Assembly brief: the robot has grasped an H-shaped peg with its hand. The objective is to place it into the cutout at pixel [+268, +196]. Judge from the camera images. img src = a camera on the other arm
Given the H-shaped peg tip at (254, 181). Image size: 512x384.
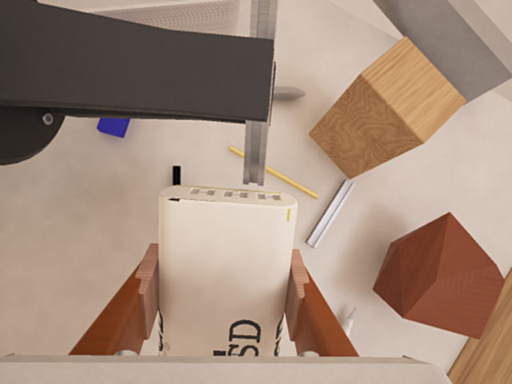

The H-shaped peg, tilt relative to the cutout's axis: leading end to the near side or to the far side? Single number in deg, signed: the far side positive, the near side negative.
10

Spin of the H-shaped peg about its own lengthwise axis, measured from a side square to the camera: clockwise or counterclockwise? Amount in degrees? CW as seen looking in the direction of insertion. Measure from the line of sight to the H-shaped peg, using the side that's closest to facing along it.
5 degrees clockwise

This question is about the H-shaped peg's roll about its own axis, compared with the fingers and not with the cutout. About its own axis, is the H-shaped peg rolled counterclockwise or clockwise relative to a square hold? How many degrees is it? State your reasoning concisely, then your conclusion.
Across its leading end, its midline runs from (244, 180) to (264, 182)
Square in the fingers, that would run from (244, 180) to (264, 182)
So it's rolled about 0°
Answer: 0 degrees

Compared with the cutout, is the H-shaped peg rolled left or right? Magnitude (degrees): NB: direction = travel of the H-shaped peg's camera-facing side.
7 degrees left

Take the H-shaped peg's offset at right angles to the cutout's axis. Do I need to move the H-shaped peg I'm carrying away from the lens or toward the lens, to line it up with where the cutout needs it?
I need to move it toward the lens.

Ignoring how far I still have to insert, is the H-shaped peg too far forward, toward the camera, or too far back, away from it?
It's too far back.
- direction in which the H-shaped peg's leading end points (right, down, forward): [-0.06, 0.91, 0.40]
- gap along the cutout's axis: 3.1 mm
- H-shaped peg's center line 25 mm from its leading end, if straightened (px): (260, 111)
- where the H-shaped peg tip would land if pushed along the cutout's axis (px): (253, 189)
